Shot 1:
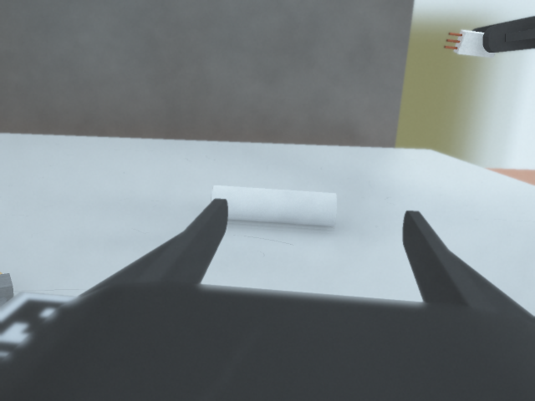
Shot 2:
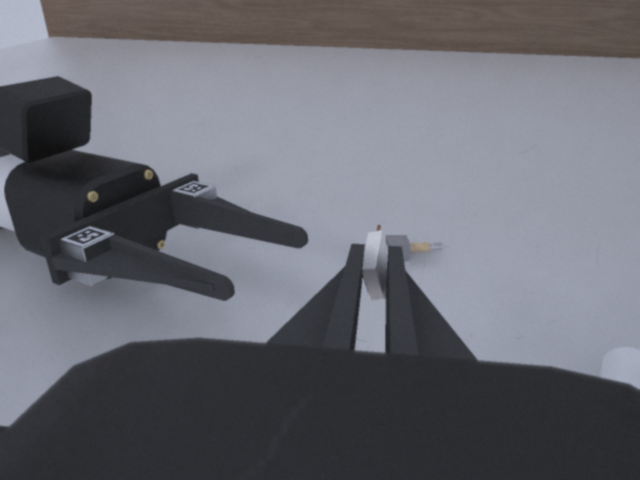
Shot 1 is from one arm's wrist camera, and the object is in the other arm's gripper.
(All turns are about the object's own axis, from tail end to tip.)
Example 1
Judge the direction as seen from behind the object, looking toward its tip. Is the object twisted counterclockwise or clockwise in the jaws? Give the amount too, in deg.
Counterclockwise, 18 degrees

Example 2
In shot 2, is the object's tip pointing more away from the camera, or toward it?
Away
